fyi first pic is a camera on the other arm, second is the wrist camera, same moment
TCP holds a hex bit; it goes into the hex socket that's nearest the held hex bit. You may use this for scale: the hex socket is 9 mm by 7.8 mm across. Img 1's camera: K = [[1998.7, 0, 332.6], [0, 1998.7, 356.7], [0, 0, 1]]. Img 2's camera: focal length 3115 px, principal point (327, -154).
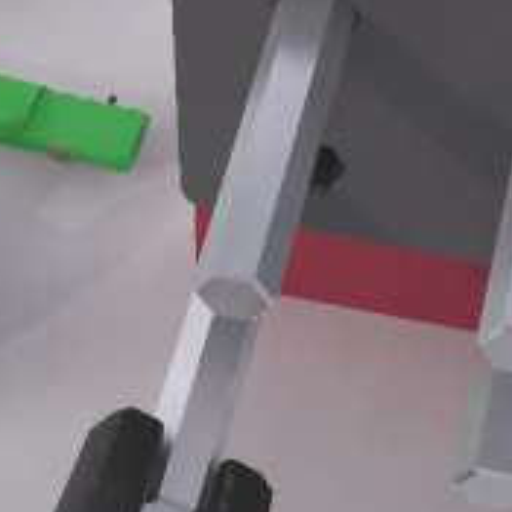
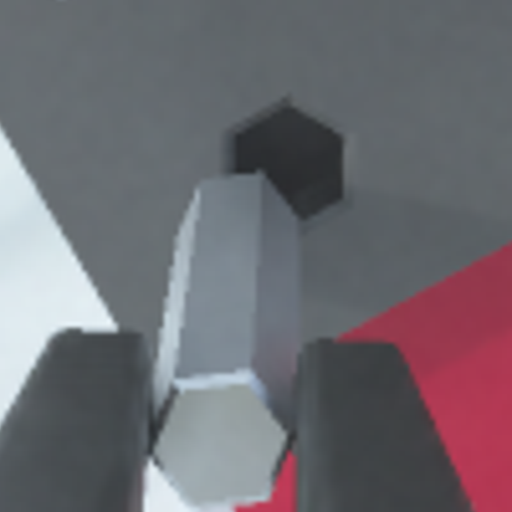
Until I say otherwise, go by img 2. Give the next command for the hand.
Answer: Twist the hex bit 22° counterclockwise, as seen from its tail end. Shift the hex bit 3 mm right and 4 mm toward the top of the picture. Then guide it straight in.
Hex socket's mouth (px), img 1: (309, 168)
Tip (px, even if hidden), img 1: (268, 171)
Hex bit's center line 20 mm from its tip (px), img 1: (228, 303)
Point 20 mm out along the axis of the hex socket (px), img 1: (272, 302)
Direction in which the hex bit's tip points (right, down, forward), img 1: [0.21, -0.81, 0.55]
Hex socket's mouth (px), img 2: (288, 169)
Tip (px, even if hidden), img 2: (238, 225)
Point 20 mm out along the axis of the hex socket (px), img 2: (290, 243)
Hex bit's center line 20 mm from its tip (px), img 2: (232, 301)
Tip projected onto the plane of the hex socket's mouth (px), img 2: (238, 224)
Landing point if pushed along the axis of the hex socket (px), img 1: (268, 169)
